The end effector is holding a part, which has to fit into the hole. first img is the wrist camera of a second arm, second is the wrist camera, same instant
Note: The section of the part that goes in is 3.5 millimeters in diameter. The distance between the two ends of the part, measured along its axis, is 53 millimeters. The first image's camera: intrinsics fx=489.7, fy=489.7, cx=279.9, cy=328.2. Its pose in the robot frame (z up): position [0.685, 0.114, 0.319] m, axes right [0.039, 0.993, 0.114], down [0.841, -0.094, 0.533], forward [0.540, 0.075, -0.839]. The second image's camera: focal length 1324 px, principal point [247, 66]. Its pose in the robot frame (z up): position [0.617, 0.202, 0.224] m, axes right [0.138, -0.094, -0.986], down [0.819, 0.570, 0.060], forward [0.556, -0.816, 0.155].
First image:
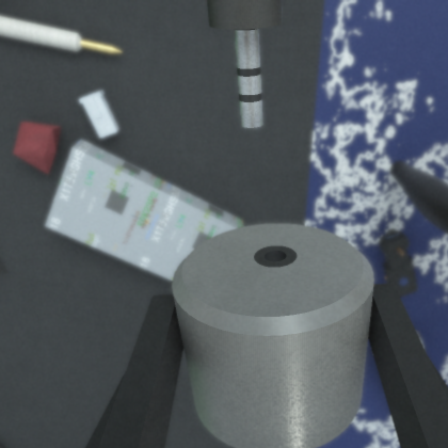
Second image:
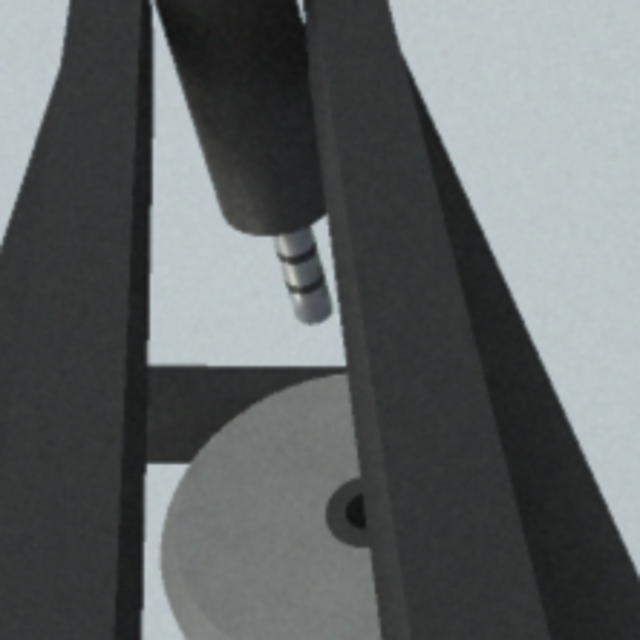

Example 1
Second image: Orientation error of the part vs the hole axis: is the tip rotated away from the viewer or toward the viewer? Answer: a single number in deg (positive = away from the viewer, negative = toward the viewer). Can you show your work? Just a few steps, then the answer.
If it were straight, the part would be seen about 46° from end-on
It's seen about 46° from end-on
Its tail end leans 46 - 46 = 0°
So: 0
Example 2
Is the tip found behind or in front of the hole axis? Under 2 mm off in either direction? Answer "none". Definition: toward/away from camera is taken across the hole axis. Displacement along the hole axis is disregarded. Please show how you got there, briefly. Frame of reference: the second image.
The second image: tip at [315, 314], hole at [367, 510]
The first image: tip at [252, 128], hole at [275, 256]
Let g be the gap along the axis, d the offset away from the second image's camera, and s the offset to the right in the second image
s ≈ 0.4 mm
In the second image it looks 16.8 mm out along the axis: 0.62 g + 0.79 d = 16.8
In the first image it looks 20.2 mm out along the axis: 0.87 g - 0.16 d + 0.46 s = 20.2
Solving: g = 23.5 mm, d = 2.8 mm
So: behind
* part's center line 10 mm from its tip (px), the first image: [247, 56]
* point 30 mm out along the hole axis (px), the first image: [268, 81]
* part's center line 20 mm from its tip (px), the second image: [265, 136]
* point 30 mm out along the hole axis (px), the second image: [302, 284]
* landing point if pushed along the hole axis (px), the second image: [363, 485]
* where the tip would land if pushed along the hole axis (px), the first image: [260, 258]
